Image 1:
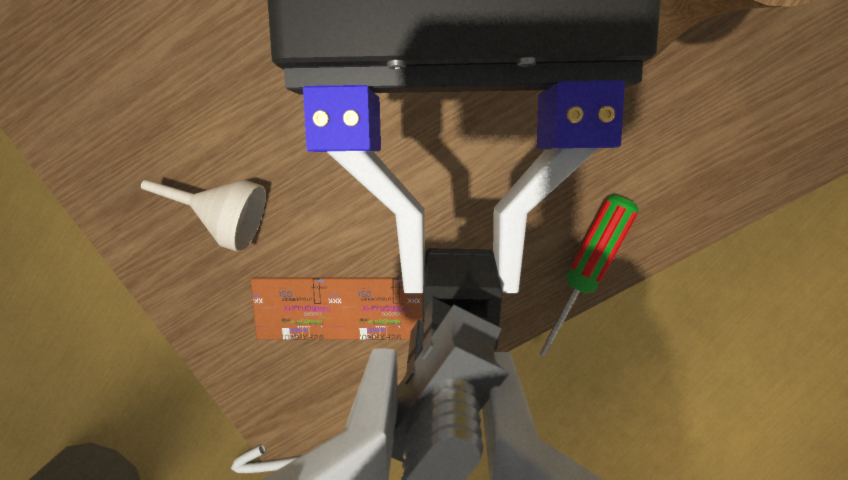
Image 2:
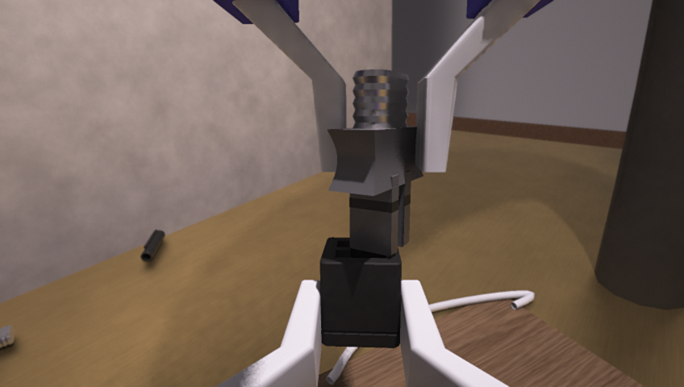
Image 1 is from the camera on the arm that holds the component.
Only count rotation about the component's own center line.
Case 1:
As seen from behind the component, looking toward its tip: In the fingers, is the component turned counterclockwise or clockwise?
Clockwise
